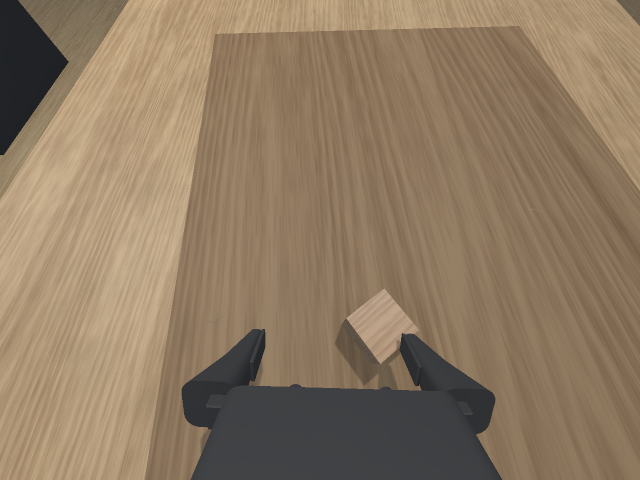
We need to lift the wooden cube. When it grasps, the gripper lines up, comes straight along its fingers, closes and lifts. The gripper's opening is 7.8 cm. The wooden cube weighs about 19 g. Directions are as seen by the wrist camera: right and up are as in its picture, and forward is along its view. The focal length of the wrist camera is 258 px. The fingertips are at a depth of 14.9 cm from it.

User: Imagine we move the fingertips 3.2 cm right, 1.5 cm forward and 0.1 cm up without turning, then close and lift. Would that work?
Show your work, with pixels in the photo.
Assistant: Open fingertips: [321, 327] and [444, 331]
Their height above the table: 2.3 cm
Way in: clear.
The fingers overlap it by 1.6 cm from their tips.
Width at the pads: 4.2 cm
Once gripped, the pads press on it about 10° from head-on.
Weight: about 19 g
Center of mass: [376, 327]
The pads can hold that.
Answer: Yes.
